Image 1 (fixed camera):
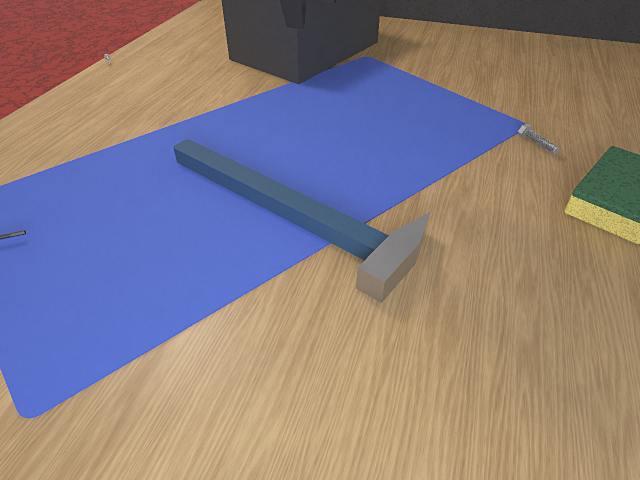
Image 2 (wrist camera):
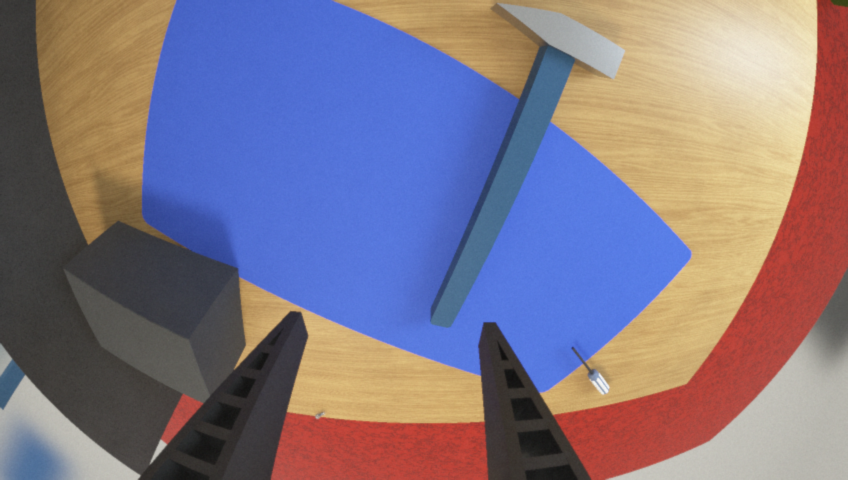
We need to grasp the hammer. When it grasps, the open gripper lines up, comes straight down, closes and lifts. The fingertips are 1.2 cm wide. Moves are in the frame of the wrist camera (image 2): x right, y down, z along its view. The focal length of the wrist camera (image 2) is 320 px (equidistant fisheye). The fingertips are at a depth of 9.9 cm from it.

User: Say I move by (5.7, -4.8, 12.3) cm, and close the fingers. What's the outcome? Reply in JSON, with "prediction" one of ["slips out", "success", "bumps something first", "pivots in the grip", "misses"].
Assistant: {"prediction": "pivots in the grip"}

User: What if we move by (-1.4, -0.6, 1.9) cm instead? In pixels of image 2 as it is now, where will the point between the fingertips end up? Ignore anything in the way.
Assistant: (358, 300)

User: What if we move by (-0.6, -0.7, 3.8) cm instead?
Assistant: (385, 291)

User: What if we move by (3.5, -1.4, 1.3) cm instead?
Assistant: (490, 281)

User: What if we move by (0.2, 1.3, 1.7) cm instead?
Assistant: (401, 352)

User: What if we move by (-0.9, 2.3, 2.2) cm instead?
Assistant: (376, 369)

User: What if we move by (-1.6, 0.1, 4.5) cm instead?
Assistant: (367, 306)

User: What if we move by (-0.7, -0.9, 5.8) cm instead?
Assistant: (387, 280)

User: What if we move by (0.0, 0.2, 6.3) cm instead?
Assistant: (403, 301)
